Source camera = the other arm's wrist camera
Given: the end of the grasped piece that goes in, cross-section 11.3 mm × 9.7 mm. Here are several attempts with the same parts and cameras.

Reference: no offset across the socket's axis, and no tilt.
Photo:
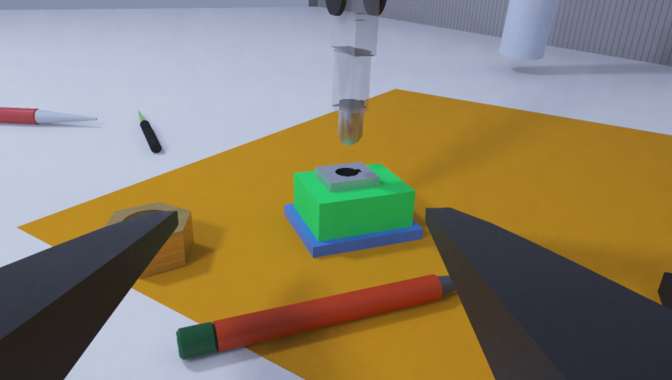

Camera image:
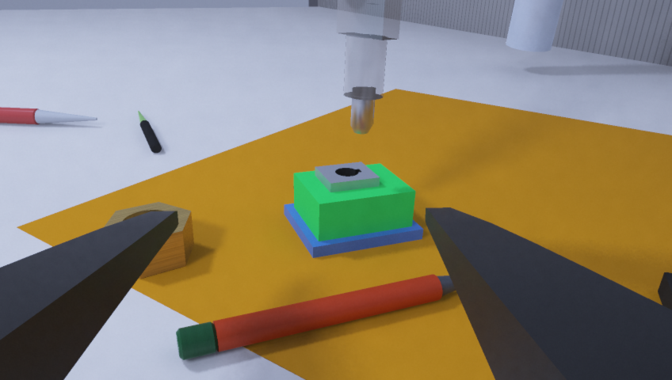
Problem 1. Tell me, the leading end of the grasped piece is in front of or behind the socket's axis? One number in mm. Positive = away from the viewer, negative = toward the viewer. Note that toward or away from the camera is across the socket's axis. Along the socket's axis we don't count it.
-4.4
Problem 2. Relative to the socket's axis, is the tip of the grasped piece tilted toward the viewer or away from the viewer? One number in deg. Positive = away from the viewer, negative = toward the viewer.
-1.2
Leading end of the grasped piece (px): (360, 132)
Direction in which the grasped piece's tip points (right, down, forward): [-0.04, 0.92, 0.39]
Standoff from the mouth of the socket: 21.3 mm

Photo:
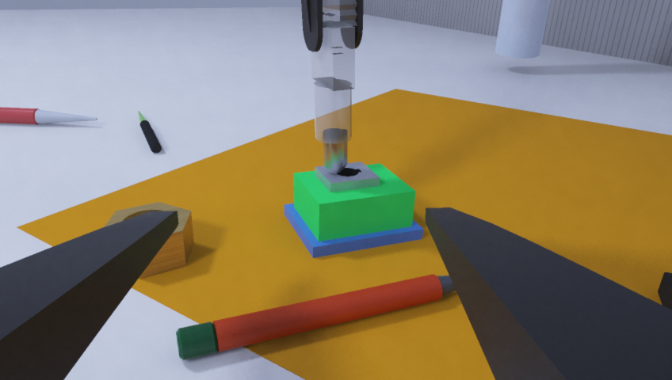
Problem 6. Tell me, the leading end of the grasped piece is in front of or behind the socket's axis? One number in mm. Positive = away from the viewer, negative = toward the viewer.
-0.4
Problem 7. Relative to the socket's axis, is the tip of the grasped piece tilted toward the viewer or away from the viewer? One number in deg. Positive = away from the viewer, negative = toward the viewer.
0.6
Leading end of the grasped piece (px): (334, 170)
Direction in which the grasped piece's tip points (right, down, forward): [0.01, 0.91, 0.42]
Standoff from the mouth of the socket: 0.5 mm

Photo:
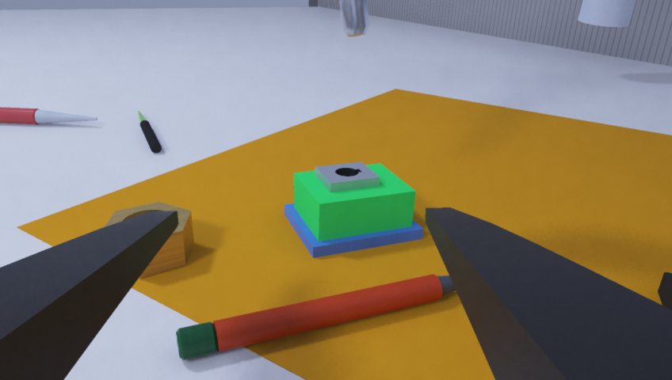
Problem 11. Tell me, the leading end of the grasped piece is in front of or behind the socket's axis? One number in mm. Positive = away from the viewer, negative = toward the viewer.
-1.9
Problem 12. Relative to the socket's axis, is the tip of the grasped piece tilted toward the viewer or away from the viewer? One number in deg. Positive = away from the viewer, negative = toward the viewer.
-15.1
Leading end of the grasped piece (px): (355, 35)
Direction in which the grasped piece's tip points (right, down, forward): [0.13, 0.98, 0.15]
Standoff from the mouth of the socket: 62.6 mm

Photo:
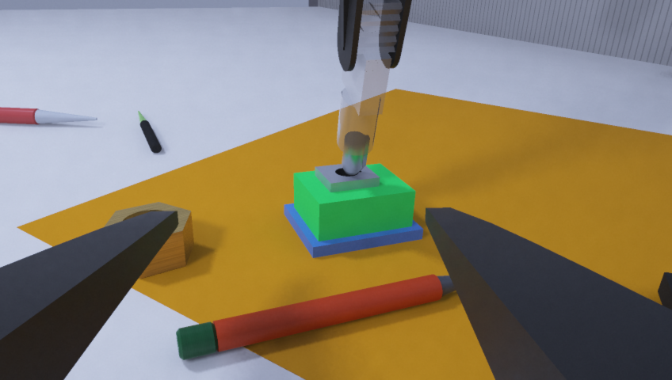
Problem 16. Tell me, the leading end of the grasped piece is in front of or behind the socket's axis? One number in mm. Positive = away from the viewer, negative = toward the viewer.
-0.9
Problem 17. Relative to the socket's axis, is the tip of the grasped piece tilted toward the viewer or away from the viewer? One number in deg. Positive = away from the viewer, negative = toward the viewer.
20.0
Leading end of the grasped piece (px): (351, 170)
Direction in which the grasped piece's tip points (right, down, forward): [-0.08, 0.71, 0.70]
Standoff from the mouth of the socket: 1.3 mm

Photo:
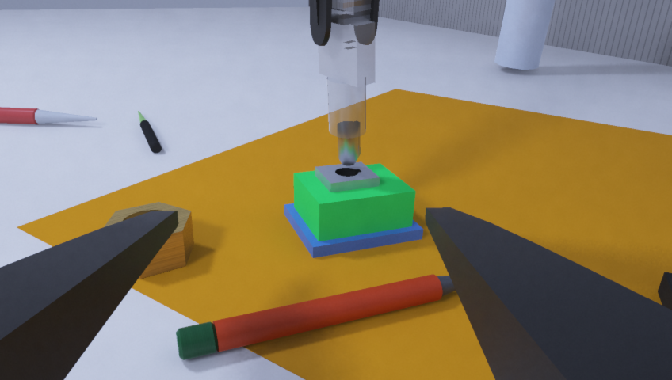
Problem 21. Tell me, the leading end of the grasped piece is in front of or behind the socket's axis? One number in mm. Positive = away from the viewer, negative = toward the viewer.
4.0
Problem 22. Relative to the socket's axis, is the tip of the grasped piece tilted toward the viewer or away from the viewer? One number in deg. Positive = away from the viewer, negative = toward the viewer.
5.5
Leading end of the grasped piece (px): (348, 162)
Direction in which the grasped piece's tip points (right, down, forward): [0.03, 0.87, 0.49]
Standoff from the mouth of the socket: 3.2 mm

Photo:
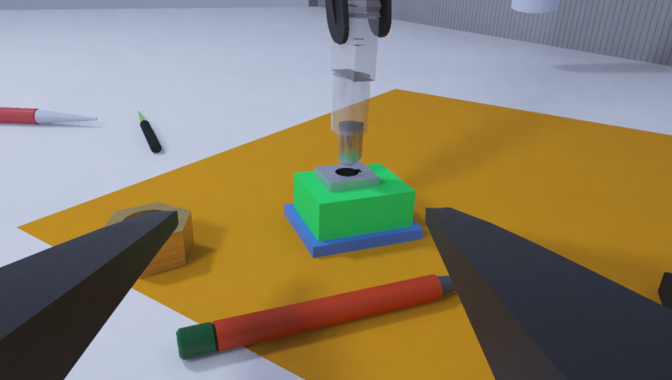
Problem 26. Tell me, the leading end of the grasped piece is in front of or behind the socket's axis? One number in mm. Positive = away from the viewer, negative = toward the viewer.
0.0
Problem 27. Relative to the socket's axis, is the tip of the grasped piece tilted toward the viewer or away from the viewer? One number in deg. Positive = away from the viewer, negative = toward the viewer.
0.0
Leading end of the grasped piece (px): (347, 163)
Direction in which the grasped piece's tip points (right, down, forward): [-0.03, 0.91, 0.41]
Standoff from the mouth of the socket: 4.3 mm

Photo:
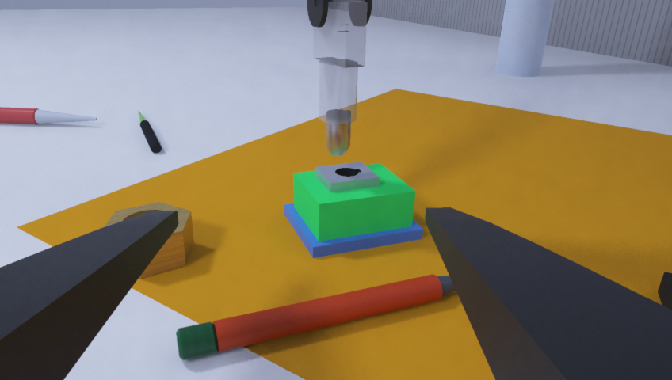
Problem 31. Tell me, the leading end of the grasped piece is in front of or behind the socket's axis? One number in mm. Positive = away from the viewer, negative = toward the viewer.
-2.1
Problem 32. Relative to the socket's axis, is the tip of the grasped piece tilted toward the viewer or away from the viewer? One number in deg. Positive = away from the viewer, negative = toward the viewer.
-0.5
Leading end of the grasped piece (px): (336, 153)
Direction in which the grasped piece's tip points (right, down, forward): [-0.02, 0.92, 0.40]
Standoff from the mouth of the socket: 9.9 mm
